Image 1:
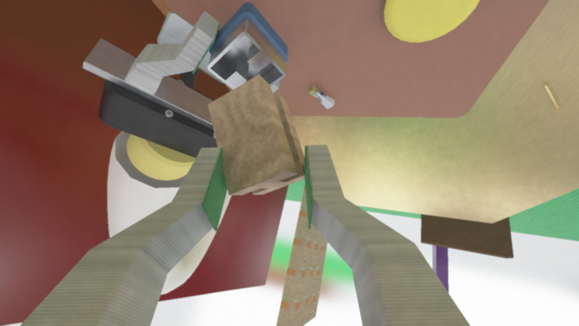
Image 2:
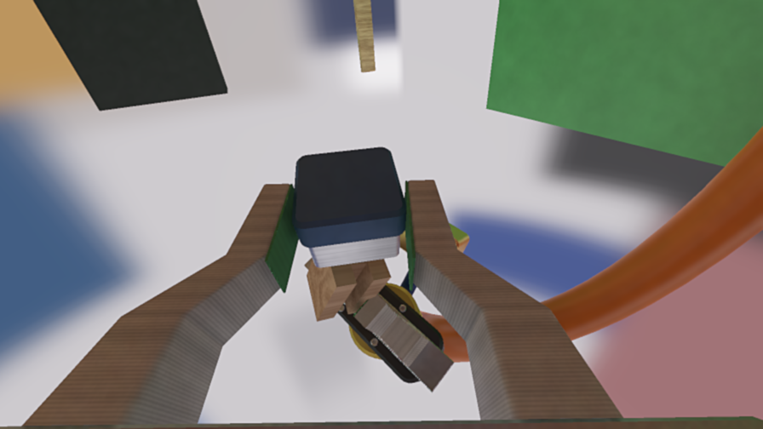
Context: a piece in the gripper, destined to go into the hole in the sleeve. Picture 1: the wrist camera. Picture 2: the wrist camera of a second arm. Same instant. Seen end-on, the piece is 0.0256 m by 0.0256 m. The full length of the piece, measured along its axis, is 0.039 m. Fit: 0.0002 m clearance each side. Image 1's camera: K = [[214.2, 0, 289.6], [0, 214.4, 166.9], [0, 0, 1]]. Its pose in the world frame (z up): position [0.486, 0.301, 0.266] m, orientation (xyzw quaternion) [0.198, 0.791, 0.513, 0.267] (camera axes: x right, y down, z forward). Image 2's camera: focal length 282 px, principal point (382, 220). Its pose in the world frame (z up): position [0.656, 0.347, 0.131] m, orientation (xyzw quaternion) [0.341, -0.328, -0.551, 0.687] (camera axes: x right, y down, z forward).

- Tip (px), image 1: (249, 102)
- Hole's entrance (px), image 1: (247, 71)
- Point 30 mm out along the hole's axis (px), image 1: (241, 115)
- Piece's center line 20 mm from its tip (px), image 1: (261, 142)
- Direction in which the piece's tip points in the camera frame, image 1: [-0.29, -0.93, 0.22]
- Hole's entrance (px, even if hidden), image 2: (354, 228)
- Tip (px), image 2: (356, 255)
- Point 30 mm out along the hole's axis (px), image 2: (360, 270)
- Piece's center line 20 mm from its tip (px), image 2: (344, 276)
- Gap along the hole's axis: 24 mm
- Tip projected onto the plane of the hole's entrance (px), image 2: (350, 221)
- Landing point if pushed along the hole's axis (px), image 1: (253, 68)
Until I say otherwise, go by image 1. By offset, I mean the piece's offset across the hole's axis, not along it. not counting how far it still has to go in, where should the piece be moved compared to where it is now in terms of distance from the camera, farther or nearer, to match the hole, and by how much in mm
farther, 2 mm
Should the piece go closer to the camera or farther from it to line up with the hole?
Farther
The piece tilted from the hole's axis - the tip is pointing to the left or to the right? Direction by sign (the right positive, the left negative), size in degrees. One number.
-19.5
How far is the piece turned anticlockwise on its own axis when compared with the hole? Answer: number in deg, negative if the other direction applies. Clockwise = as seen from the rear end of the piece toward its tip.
-12.4
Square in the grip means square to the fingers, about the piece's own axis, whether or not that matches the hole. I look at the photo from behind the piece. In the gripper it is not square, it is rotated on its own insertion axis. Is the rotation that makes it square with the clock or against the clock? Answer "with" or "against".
with
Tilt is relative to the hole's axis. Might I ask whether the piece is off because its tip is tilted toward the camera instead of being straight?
Yes
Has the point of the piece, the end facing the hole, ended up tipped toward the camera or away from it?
Toward the camera
